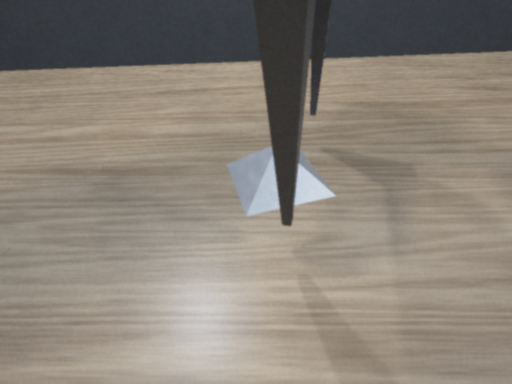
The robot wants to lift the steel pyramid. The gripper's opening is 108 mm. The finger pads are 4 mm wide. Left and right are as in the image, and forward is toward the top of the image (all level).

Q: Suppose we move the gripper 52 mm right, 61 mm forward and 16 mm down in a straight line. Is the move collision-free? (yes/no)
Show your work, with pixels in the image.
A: Path of the gripper's tip: [303, 155] to [360, 128]
Height above the table: 24 mm to 8 mm
Nothing is in the way.
Answer: yes
